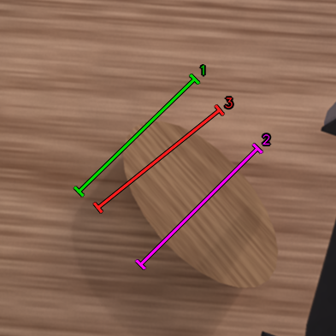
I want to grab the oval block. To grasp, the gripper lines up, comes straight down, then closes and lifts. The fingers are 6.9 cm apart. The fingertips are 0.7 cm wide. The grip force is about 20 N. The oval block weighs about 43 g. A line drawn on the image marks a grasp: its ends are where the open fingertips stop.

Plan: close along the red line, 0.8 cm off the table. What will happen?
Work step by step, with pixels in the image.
Open fingertips: [98, 207] and [219, 110]
Way in: clear.
The fingers overlap it by 2.0 cm from their tips.
Width at the pads: 3.2 cm
Once gripped, the pads press on it about 20° from head-on.
Weight: about 43 g
Center of mass: [195, 203], 2.5 cm horizontally from the middle of where it's gripped
The pads can hold that.
Answer: It's held firmly, and lifts cleanly.
